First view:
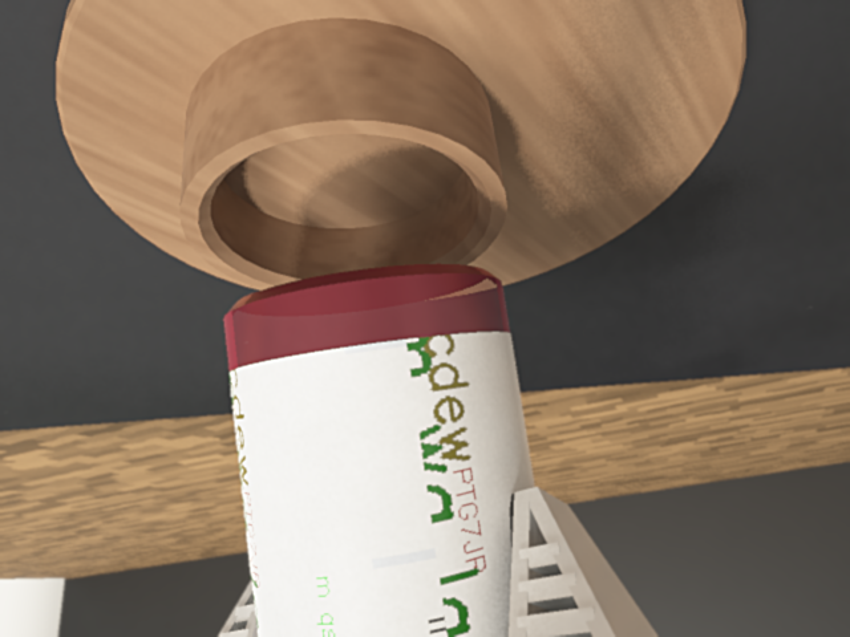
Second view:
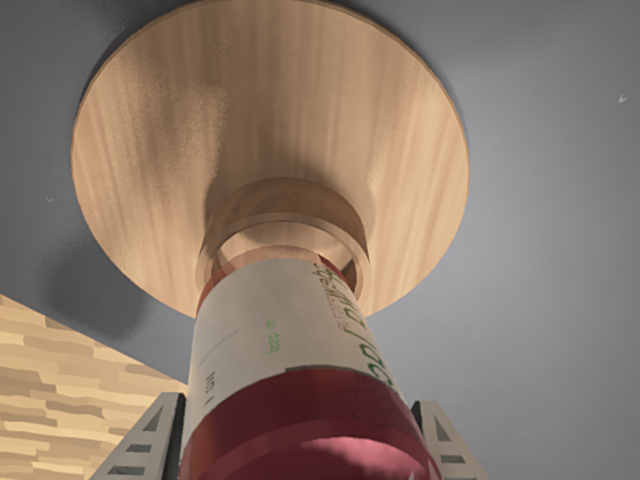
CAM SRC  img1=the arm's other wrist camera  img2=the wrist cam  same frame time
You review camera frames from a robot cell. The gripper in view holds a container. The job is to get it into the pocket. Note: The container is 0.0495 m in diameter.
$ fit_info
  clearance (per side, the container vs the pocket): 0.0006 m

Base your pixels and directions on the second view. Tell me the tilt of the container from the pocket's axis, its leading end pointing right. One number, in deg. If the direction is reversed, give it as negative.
-8
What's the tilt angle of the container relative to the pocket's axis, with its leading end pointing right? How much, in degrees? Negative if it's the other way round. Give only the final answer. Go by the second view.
-8
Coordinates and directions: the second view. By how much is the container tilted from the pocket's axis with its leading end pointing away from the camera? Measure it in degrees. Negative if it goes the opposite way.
16
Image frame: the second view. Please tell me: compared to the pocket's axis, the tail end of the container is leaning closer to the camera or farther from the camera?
closer
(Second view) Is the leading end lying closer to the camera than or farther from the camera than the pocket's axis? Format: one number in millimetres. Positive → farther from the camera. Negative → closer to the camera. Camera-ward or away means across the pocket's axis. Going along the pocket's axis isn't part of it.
-1
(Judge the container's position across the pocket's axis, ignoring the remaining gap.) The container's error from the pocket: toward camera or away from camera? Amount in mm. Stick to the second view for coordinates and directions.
Toward camera, 1 mm.
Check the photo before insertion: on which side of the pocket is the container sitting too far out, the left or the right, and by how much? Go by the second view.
The left, 2 mm
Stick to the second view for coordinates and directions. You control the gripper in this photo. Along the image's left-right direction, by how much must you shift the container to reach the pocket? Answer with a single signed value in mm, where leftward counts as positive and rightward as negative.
-2 mm
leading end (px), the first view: [364, 293]
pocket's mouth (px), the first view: [349, 230]
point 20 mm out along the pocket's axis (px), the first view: [355, 325]
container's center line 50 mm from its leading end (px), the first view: [403, 576]
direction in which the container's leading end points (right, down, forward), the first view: [-0.14, -0.98, 0.11]
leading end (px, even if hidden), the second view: [276, 313]
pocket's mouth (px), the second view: [284, 284]
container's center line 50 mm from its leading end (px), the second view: [297, 430]
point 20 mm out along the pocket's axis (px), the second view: [282, 329]
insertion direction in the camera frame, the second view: [-0.02, -0.62, 0.78]
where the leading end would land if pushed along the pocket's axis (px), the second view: [278, 282]
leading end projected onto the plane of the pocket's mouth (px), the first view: [360, 227]
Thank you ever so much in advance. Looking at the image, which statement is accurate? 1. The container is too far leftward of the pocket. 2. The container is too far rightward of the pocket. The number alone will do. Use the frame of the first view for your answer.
2
